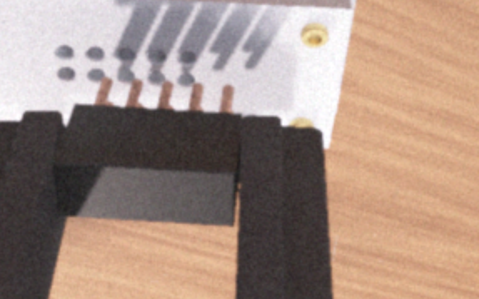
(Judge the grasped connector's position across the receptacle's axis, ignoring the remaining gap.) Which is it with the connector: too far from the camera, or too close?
Too far from the camera, 2.8 mm.
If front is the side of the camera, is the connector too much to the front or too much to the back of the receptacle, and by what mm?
Too much to the back, 2.8 mm.
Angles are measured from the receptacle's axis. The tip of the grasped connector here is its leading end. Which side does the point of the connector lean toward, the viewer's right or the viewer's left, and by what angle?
The viewer's right, 4°
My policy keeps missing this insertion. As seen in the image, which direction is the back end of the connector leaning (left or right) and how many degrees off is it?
Left, 4 degrees
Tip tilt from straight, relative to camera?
6° away from the camera.
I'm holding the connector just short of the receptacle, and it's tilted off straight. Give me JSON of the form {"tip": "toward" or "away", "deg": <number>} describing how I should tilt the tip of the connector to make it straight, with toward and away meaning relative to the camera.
{"tip": "toward", "deg": 6}
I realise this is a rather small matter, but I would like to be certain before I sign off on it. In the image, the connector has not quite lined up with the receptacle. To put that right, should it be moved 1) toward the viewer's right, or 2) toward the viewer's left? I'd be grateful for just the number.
2
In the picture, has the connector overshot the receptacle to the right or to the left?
It has overshot to the right.
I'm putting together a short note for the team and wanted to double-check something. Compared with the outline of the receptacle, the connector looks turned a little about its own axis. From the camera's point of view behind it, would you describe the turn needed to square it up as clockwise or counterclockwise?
Clockwise
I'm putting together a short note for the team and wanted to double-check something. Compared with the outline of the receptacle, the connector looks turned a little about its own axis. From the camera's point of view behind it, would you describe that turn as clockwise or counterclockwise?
Counterclockwise
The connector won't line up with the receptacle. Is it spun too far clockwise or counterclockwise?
It's spun 2° too far counterclockwise.
